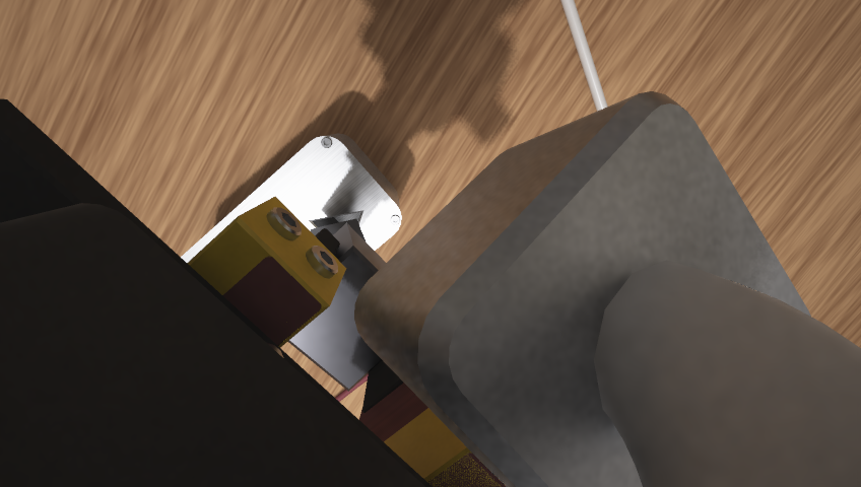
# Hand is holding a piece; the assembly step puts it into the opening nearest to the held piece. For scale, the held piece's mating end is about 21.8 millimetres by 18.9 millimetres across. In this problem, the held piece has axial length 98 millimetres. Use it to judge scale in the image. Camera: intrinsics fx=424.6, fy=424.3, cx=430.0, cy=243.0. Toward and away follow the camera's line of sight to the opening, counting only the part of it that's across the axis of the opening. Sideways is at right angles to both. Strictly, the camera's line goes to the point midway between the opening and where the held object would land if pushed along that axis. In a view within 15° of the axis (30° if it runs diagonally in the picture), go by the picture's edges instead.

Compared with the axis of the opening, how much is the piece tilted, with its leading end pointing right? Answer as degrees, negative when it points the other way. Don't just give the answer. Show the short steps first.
Leading end at (336, 236)
50 mm back along its center line: (342, 267)
If it were straight, that would be at (321, 270)
The difference has a component of 17.7 px right
At about 2.77 px/mm, that's 17.7 / 2.77 = 6.4 mm
Its tail end leans asin(6.4 / 50) = 7° that way, so its leading end points left
Final answer: -7

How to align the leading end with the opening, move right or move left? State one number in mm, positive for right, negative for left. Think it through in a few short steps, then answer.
Leading end at (336, 236), opening at (339, 230)
Gap along the axis ≈ 13.3 mm
Pushed straight in, it lands at (339, 229)
Its miss has a component of 0.5 px left
Scale that way ≈ 2.01 px/mm
Offset = 0.5 / 2.01 = 0.2 mm
Final answer: 0.2

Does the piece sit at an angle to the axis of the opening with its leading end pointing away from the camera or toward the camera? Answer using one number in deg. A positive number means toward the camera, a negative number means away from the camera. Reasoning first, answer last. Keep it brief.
Leading end at (336, 236)
50 mm back along its center line: (342, 267)
If it were straight, that would be at (321, 270)
The difference has a component of 10.0 px toward the camera
At about 2.58 px/mm, that's 10.0 / 2.58 = 3.9 mm
Its tail end leans asin(3.9 / 50) = 4° that way, so its leading end points away from the camera
Final answer: -4

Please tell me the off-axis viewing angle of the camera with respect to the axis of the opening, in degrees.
15°

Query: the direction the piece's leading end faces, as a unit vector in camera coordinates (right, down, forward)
[-0.24, -0.25, 0.94]
